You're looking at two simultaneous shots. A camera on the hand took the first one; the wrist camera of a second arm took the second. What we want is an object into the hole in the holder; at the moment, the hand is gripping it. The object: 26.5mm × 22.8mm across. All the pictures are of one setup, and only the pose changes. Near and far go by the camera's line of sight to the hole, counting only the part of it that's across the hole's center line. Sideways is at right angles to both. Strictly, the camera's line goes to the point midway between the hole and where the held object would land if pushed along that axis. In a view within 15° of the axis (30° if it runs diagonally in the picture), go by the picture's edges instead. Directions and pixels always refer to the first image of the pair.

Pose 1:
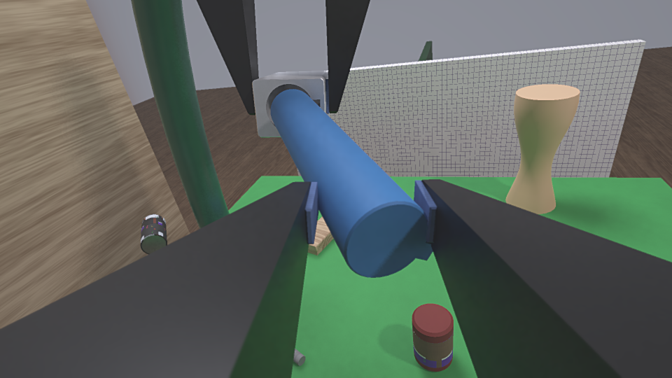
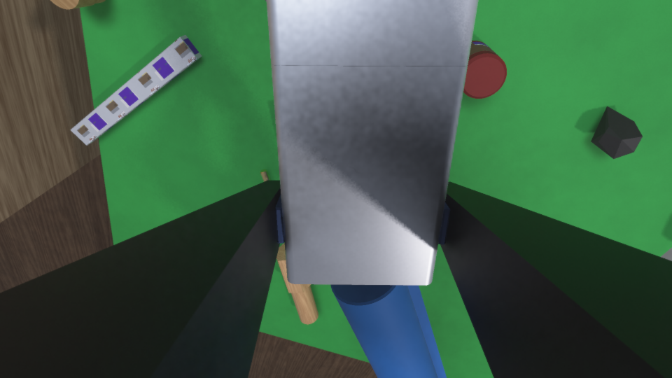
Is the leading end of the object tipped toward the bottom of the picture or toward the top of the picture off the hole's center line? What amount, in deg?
7 deg up

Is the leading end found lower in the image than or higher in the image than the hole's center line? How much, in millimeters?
0.2 mm higher

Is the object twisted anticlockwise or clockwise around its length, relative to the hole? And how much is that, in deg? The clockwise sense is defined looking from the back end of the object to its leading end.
27 deg clockwise
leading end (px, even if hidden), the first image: (292, 111)
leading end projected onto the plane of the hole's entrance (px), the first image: (294, 108)
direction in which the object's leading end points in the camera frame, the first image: [-0.31, -0.47, 0.83]

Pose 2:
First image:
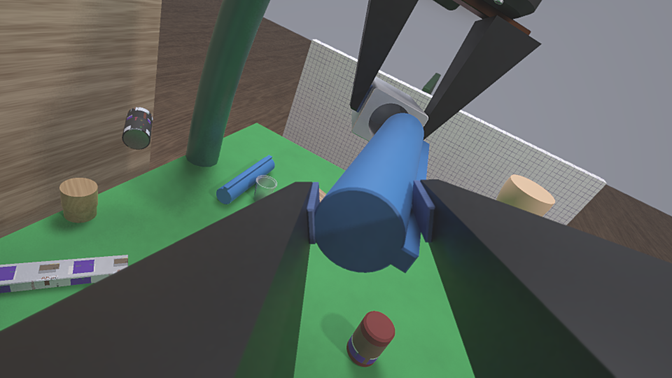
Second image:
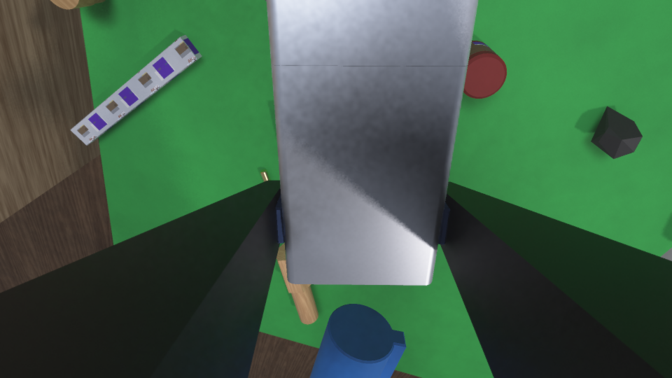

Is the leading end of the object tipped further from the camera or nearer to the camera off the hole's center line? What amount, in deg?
9 deg further

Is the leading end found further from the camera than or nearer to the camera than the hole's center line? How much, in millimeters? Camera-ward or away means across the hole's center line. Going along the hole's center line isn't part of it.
0.3 mm nearer

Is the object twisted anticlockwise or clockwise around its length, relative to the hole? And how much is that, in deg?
1 deg anticlockwise
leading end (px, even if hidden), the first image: (402, 134)
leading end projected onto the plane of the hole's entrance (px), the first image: (395, 121)
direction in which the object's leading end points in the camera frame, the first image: [0.27, -0.35, 0.90]

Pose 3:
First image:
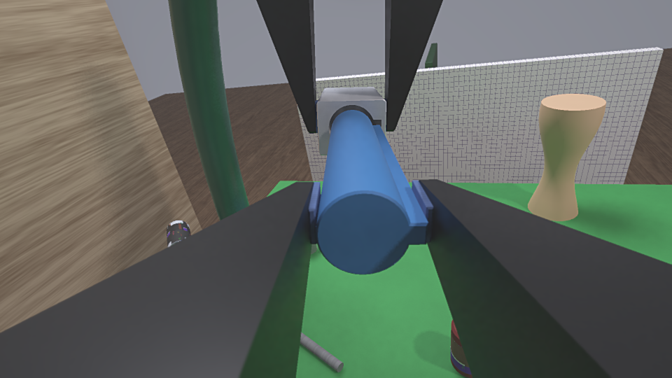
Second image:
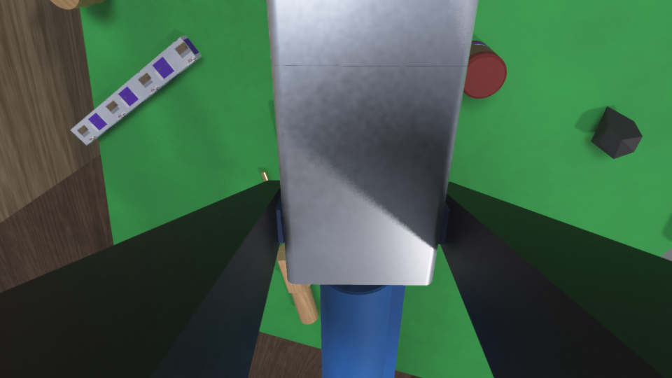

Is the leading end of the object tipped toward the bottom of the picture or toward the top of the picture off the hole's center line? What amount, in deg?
0 deg

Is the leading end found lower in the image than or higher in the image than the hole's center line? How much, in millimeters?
0.0 mm

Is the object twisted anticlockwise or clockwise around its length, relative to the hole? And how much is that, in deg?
0 deg
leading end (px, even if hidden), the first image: (351, 130)
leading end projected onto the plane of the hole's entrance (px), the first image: (351, 128)
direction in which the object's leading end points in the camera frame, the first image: [0.02, -0.37, 0.93]

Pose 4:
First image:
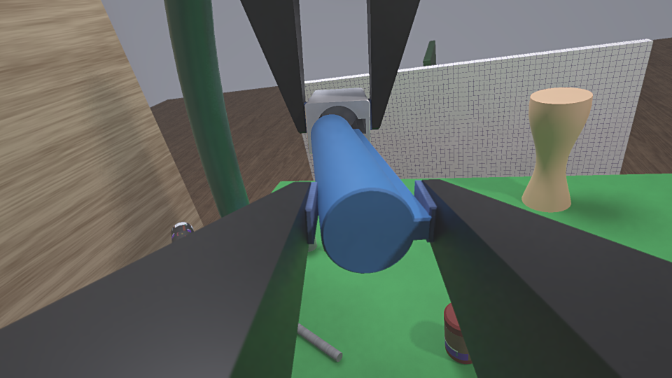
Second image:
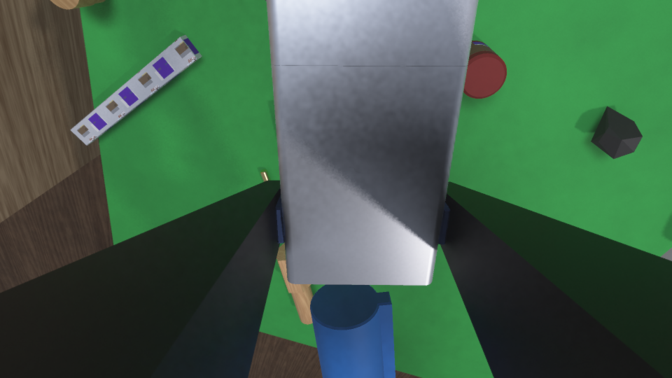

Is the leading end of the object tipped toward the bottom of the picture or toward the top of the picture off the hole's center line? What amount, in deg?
1 deg down

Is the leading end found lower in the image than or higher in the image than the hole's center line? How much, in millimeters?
0.0 mm

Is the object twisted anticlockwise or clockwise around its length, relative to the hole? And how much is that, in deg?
2 deg clockwise
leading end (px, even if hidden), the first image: (331, 135)
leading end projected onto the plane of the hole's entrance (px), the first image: (332, 127)
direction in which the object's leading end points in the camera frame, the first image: [-0.09, -0.35, 0.93]

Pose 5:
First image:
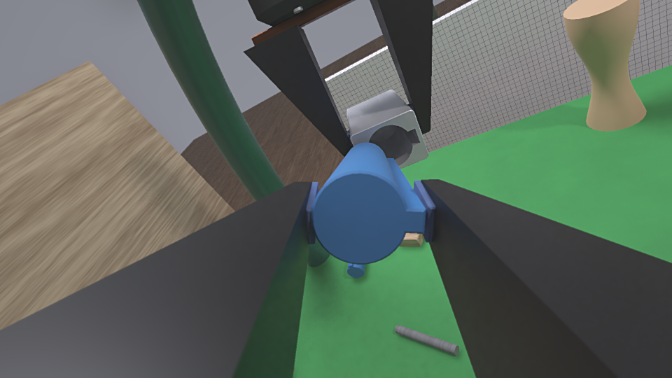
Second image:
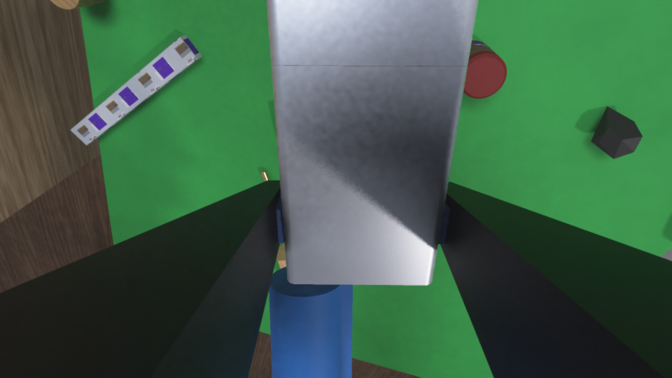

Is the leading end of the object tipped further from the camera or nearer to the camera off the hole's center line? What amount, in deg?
15 deg further

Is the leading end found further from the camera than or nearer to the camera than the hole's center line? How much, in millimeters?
0.1 mm further

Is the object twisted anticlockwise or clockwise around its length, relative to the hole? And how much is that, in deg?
24 deg clockwise
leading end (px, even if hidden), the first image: (366, 162)
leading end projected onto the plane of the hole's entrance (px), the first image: (364, 156)
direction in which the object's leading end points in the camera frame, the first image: [0.10, -0.19, 0.98]

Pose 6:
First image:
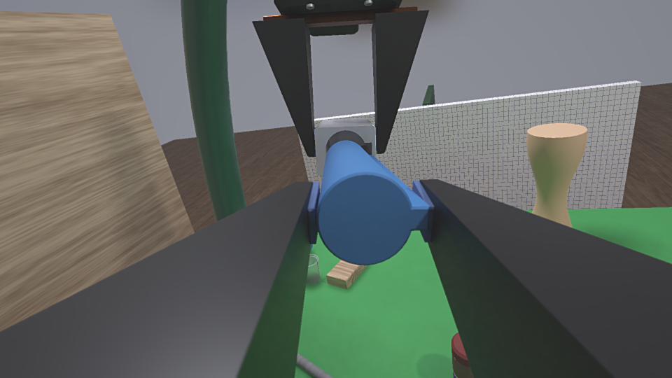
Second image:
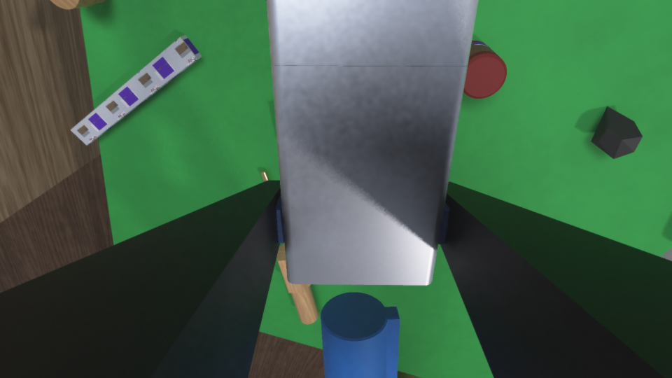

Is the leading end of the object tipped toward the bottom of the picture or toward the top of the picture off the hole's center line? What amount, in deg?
4 deg down

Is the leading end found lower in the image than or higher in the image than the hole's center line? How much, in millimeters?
1.3 mm lower

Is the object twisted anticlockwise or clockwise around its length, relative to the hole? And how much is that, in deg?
2 deg clockwise
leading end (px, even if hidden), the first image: (345, 160)
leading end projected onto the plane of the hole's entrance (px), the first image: (345, 152)
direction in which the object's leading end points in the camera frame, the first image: [-0.01, -0.20, 0.98]
